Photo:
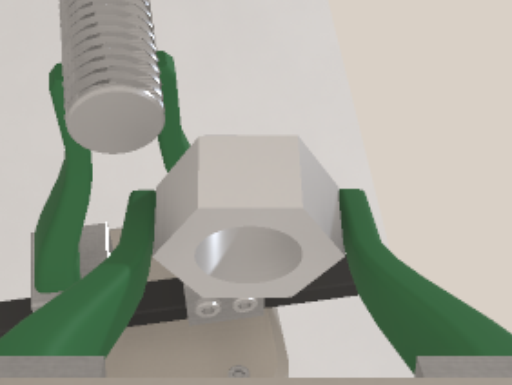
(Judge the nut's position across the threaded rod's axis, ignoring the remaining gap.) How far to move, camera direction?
11.6 mm toward the camera.
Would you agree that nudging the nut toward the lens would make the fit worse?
No
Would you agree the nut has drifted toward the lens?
No
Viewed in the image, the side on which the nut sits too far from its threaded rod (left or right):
Right
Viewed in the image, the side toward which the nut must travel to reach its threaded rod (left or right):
Left
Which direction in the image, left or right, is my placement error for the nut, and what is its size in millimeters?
Right, 19.1 mm
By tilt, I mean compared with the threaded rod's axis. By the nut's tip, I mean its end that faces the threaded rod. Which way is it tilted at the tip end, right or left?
right
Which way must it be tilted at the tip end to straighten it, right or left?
left
